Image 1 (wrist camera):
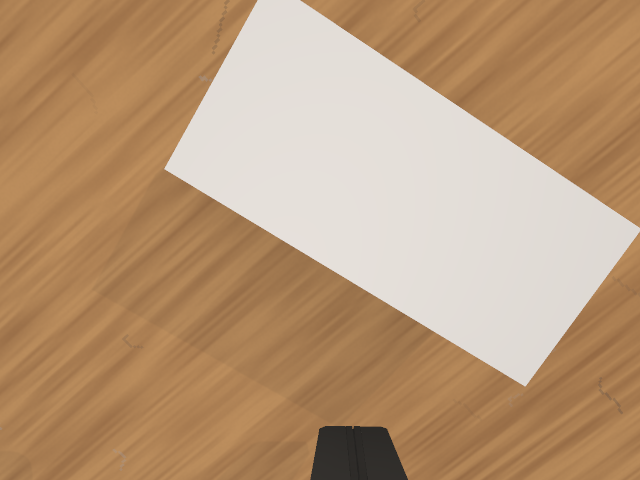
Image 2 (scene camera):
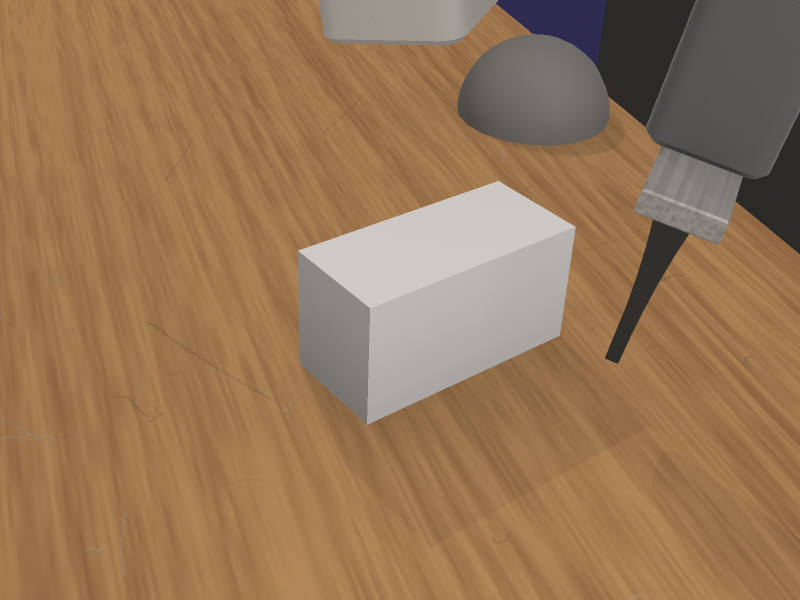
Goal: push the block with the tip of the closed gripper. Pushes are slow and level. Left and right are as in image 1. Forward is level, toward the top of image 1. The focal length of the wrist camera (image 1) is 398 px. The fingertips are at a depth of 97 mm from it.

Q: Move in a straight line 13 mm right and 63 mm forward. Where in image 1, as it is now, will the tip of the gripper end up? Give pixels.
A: [414, 169]

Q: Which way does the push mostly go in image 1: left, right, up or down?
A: up

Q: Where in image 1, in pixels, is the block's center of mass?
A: [386, 195]

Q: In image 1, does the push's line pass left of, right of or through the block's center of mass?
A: Right of it

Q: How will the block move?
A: It slides, and turns counterclockwise by about 35° (seen from above).

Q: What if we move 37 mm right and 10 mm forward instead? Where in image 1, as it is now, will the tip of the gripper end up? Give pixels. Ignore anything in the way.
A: [504, 393]

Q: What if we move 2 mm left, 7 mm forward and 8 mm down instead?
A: [341, 387]

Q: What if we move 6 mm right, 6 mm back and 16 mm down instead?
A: [366, 416]

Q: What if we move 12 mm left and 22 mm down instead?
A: [304, 386]

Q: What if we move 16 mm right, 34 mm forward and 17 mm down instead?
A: [406, 280]

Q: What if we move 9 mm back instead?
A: [352, 464]
